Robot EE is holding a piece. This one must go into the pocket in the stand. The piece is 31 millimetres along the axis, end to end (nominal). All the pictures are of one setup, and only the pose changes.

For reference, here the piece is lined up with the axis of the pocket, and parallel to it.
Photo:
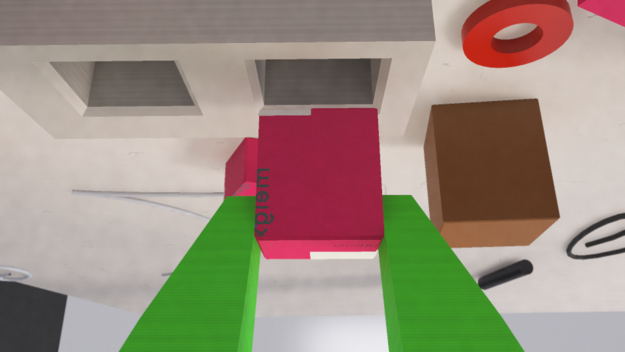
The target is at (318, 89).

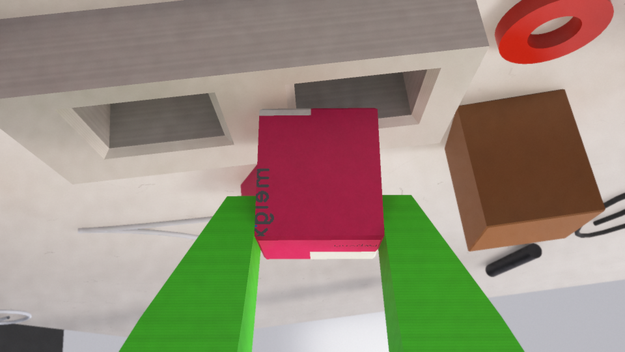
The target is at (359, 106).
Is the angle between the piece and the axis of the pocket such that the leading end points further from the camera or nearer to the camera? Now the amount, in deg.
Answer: 1° further

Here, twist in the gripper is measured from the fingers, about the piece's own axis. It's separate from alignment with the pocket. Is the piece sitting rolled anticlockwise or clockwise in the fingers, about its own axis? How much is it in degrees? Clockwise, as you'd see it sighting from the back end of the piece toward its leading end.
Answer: 0°

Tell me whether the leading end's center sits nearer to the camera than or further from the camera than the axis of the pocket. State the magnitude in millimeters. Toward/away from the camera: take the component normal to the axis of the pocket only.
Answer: 3.4 mm further

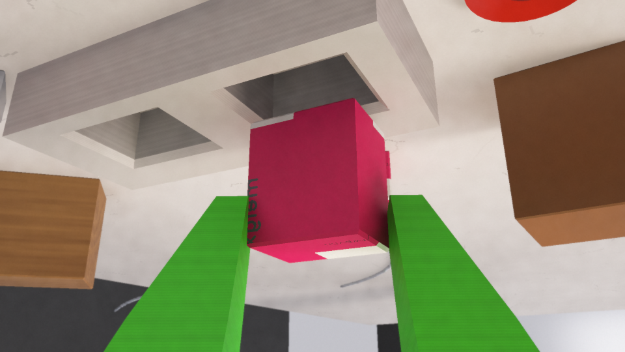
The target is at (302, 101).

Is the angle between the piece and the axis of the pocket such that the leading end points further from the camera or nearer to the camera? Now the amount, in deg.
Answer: 0°

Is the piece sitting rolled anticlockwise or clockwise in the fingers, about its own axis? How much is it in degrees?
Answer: 26° anticlockwise

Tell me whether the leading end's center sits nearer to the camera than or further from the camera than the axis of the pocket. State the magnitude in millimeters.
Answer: 7.4 mm further

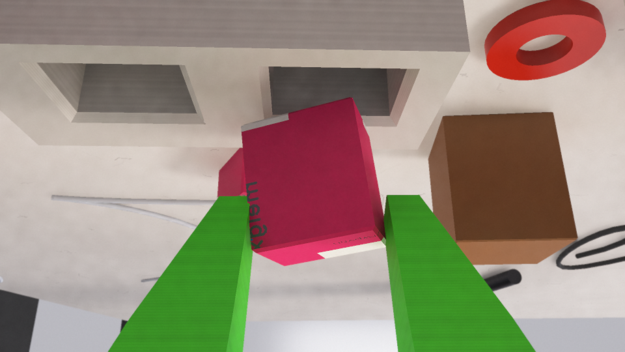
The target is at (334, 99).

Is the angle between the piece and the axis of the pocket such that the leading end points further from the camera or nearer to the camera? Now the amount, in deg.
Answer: 0°

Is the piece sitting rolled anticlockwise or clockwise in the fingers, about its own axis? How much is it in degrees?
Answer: 16° anticlockwise

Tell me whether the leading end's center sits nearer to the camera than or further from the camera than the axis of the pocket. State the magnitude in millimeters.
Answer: 7.8 mm further

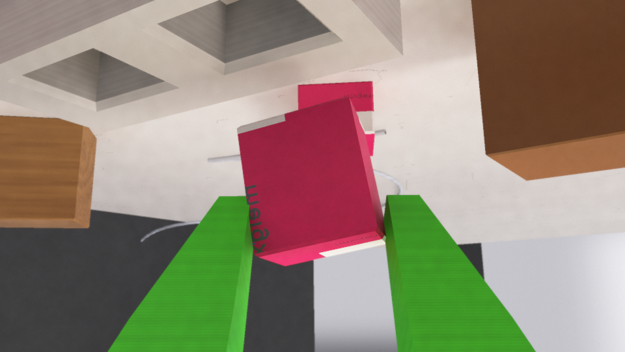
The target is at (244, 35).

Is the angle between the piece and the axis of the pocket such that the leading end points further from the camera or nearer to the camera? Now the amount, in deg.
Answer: 6° further

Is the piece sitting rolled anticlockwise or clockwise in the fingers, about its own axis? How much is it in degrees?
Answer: 14° anticlockwise

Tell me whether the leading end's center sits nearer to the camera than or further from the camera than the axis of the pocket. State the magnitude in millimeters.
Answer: 17.6 mm further

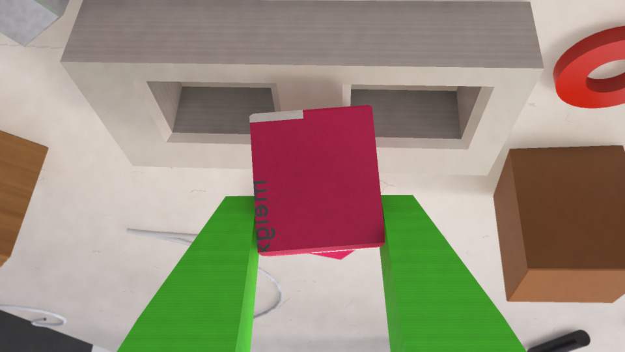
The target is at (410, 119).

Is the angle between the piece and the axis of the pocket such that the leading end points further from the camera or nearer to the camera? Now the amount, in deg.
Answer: 20° nearer

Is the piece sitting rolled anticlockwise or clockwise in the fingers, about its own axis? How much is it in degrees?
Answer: 0°

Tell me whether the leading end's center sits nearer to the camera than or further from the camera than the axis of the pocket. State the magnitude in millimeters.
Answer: 6.5 mm nearer

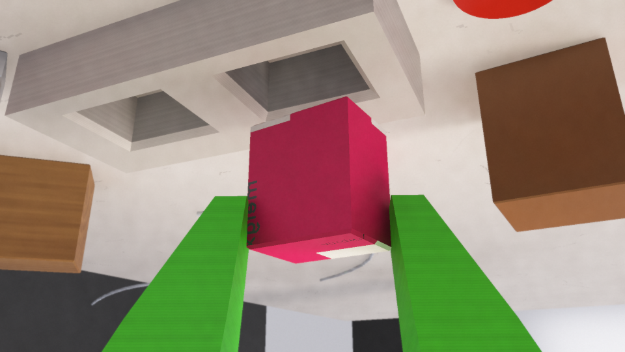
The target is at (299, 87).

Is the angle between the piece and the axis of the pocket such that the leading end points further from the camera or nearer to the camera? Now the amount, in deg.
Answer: 0°

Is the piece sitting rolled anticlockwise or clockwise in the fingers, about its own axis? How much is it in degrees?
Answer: 32° anticlockwise

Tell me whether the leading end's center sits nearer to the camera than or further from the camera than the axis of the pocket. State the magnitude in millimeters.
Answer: 1.9 mm further

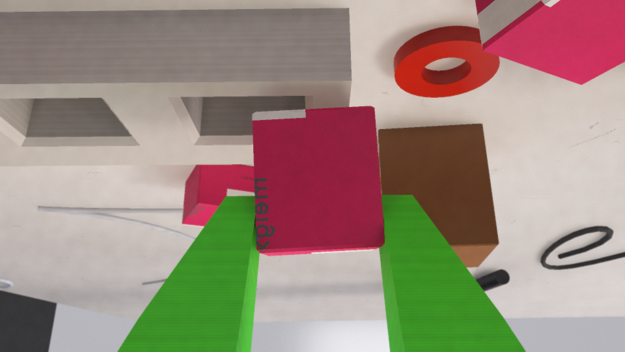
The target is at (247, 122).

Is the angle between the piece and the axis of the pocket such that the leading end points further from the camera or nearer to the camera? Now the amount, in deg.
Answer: 10° nearer

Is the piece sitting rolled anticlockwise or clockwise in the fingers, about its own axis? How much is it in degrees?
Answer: 0°

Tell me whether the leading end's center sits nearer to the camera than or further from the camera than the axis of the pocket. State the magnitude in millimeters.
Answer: 9.9 mm nearer
